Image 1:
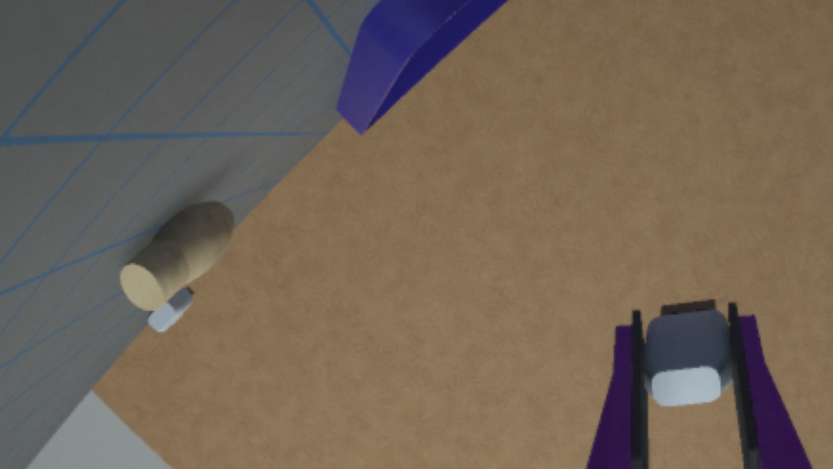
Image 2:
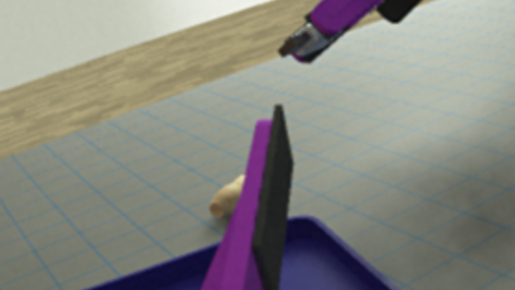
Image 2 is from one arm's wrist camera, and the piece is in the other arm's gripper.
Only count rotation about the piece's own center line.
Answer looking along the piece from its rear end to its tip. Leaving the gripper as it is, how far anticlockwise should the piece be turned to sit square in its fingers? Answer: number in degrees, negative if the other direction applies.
-4
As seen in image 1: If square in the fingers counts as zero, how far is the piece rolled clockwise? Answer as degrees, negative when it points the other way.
-4
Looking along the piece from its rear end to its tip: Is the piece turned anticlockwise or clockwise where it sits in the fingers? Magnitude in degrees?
anticlockwise, 4 deg
